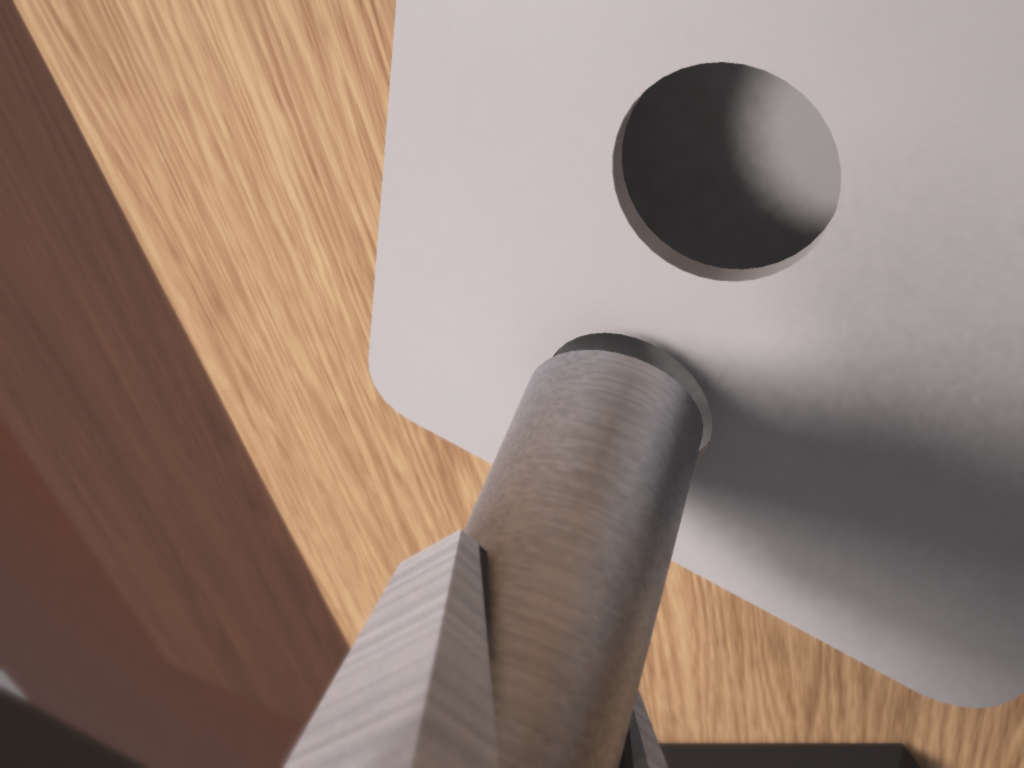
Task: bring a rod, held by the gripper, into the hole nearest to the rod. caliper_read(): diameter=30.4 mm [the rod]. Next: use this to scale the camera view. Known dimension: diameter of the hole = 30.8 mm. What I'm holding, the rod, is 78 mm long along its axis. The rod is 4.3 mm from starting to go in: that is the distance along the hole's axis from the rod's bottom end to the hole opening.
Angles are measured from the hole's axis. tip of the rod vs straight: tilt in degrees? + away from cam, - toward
-6°
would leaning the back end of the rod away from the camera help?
no
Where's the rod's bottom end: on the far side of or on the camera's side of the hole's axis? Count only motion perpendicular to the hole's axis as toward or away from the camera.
camera's side
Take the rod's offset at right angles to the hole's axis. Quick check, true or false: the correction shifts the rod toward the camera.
False
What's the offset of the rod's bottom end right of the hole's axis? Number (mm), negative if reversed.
-1.2
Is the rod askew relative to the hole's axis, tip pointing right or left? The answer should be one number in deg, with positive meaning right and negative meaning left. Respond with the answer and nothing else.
-10
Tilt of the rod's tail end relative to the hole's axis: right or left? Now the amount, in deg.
10° right
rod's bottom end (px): [612, 414]
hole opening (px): [624, 407]
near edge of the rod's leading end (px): [646, 362]
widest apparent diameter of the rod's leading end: 182 px
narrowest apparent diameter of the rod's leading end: 110 px
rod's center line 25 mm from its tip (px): [570, 537]
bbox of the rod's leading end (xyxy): [527, 350, 702, 470]
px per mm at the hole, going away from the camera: 4.1
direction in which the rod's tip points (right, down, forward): [0.33, -0.74, 0.59]
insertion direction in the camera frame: [0.46, -0.59, 0.66]
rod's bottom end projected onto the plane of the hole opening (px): [621, 399]
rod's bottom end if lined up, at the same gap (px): [615, 422]
